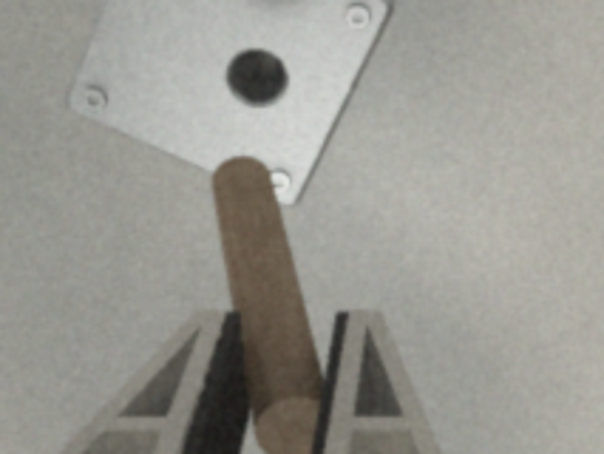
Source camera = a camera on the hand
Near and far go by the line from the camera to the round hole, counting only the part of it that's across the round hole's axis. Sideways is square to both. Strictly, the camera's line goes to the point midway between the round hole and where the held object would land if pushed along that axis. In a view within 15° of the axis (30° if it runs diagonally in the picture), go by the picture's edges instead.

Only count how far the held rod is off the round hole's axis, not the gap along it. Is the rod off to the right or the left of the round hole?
It's off to the right.

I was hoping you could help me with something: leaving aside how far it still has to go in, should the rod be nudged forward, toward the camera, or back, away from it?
forward

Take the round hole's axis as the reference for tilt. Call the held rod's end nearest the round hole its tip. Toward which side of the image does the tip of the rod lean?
Left
